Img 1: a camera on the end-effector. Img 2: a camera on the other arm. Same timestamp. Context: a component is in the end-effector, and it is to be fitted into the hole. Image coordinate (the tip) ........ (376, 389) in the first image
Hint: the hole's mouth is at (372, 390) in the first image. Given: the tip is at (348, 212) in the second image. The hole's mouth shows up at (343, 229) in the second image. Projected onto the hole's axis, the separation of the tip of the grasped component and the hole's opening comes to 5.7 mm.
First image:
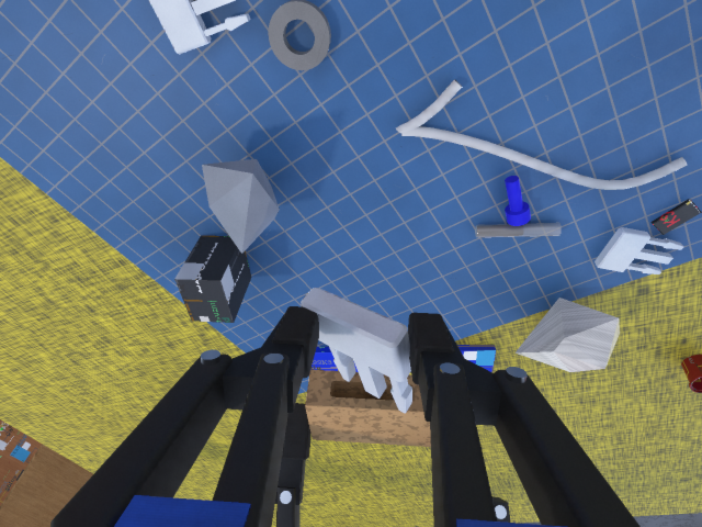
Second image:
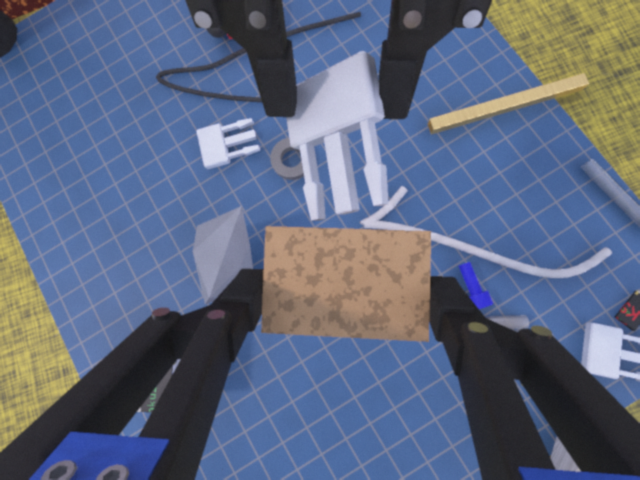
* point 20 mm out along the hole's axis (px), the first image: (373, 365)
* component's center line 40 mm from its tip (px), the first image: (355, 329)
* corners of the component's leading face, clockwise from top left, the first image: (350, 367), (412, 401), (405, 413), (342, 378)
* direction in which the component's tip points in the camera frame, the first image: [0.21, 0.68, 0.70]
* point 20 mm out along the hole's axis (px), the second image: (345, 172)
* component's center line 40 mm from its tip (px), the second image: (329, 99)
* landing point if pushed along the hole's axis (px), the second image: (347, 229)
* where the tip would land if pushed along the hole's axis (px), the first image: (375, 396)

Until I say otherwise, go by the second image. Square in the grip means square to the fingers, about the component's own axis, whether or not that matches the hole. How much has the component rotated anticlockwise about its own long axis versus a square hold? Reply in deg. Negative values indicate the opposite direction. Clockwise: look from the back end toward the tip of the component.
-31

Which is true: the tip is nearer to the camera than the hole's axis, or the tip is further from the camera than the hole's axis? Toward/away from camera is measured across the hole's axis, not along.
nearer

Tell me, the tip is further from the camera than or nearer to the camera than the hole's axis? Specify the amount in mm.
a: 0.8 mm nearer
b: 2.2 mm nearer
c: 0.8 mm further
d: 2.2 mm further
b

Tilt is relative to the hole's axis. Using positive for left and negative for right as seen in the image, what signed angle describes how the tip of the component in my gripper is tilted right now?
-11°

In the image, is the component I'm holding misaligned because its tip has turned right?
Yes

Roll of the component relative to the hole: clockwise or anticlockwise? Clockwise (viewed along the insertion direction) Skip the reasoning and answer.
clockwise

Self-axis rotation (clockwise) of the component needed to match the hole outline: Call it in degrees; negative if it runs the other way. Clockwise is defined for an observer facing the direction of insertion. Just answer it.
-31

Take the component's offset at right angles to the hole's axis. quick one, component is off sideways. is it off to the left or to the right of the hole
to the right

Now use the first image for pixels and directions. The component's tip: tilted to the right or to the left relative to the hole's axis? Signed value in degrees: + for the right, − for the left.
11

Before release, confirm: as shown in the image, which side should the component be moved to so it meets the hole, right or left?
Left

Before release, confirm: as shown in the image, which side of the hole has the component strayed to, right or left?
Right

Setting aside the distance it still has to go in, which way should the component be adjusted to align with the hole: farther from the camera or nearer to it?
Farther

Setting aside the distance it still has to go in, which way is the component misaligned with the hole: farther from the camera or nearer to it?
Nearer
